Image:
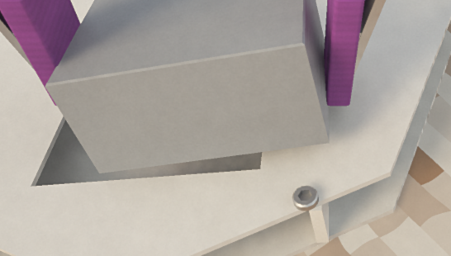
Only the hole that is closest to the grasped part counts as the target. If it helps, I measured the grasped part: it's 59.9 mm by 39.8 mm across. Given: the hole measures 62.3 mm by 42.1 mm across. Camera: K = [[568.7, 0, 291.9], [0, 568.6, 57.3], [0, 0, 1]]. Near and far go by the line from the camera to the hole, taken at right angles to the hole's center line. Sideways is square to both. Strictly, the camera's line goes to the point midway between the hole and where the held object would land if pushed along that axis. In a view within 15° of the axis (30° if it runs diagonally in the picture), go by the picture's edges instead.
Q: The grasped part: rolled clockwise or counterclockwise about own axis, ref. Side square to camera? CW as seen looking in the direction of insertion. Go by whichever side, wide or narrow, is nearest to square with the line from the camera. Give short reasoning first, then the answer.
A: Across its leading end, its midline runs from (122, 120) to (326, 90)
Square to the camera, that would run from (118, 147) to (318, 67)
So it's rolled about 21° clockwise
So: clockwise
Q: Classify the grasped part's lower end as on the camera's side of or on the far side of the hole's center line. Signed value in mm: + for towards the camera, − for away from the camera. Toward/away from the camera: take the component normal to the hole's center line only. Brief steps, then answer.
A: Leading end at (221, 106), hole at (159, 117)
Gap along the axis ≈ 2.8 mm
Pushed straight in, it lands at (223, 112)
Its miss has a component of 19.8 px towards the camera
Scale that way ≈ 2.39 px/mm
Offset = 19.8 / 2.39 = 8.3 mm
So: 8.3
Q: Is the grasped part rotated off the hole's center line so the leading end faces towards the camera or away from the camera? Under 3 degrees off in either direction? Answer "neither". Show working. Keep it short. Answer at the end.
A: If it were straight, the grasped part would be seen about 47° from end-on
It's seen about 51° from end-on
Its top leans 51 - 47 = 4° away from the camera, so its leading end points towards the camera
So: towards
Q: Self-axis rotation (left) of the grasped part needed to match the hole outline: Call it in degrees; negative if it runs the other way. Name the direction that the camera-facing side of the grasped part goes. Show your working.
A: Across its leading end, its midline runs from (122, 120) to (326, 90)
Matched to the hole, that would run from (122, 118) to (326, 92)
So it's rolled about 1° right
So: 1
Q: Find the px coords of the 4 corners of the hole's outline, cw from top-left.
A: (80, 77), (271, 58), (260, 169), (30, 186)
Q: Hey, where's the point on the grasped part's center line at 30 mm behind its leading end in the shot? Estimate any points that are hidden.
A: (186, 17)
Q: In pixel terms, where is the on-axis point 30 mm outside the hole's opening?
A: (122, 36)
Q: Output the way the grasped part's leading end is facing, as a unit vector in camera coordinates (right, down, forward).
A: [0.21, 0.78, 0.59]
